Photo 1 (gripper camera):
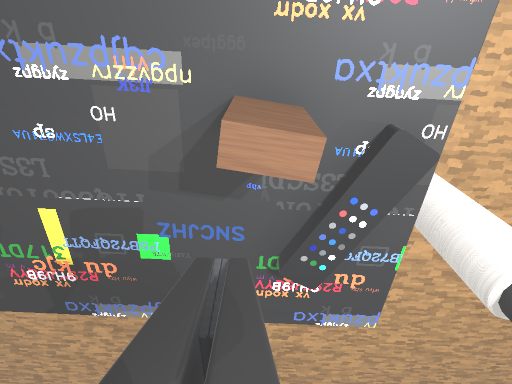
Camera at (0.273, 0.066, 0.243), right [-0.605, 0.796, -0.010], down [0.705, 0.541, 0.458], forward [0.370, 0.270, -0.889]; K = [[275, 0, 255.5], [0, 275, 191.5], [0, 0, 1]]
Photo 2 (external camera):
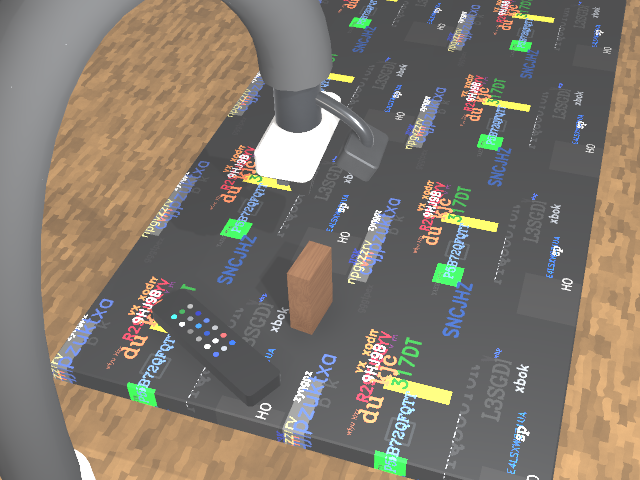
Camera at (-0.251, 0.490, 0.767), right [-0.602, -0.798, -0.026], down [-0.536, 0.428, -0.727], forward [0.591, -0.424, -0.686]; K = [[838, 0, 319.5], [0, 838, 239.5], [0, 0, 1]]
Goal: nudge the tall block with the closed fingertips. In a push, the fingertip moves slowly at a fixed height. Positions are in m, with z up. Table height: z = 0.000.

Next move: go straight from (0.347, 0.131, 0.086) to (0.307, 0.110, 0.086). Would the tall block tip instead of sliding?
Yes.

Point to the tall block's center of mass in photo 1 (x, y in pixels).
(267, 131)
